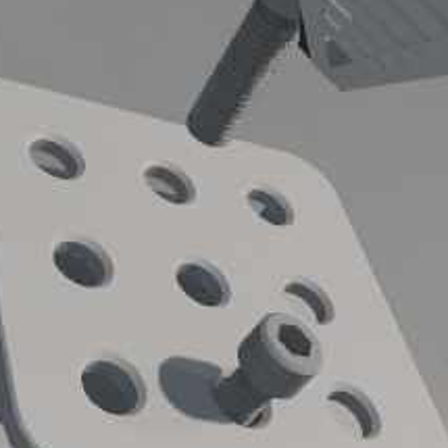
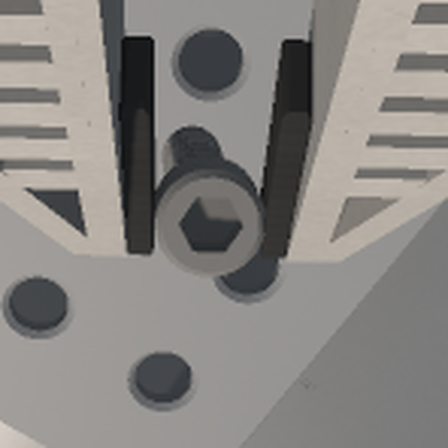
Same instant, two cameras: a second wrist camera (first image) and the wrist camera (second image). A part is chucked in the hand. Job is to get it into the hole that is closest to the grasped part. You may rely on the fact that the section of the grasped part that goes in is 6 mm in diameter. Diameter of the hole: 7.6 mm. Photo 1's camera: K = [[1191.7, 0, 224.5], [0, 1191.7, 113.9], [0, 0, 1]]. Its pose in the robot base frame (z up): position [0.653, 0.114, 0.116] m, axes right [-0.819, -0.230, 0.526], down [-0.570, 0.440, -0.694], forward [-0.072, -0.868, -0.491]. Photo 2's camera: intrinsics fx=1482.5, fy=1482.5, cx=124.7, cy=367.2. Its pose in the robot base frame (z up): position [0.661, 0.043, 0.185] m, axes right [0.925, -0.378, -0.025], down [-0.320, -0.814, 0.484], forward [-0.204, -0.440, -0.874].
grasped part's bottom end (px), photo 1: (207, 130)
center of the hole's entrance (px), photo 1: (82, 259)
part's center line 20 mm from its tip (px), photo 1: (283, 4)
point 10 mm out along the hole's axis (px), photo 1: (119, 209)
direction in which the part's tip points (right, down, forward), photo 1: [-0.41, 0.69, 0.59]
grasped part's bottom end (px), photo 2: (191, 154)
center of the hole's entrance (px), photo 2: (211, 63)
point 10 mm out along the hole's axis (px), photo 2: (213, 90)
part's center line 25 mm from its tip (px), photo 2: (209, 218)
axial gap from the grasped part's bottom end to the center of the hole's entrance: 26.7 mm
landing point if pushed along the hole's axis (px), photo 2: (187, 71)
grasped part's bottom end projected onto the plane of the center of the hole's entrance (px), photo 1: (100, 272)

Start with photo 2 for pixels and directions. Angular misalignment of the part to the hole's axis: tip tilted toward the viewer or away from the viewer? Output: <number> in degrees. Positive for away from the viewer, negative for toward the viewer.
8

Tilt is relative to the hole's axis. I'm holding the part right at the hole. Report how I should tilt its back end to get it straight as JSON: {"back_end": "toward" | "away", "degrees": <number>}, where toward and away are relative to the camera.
{"back_end": "away", "degrees": 8}

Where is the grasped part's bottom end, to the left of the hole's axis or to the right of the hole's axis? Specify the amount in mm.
left, 2.8 mm

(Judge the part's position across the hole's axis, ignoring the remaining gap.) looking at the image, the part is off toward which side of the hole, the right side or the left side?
the left side

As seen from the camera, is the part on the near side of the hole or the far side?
far

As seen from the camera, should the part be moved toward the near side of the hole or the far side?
near

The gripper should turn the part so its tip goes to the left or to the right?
So the tip goes to the right.
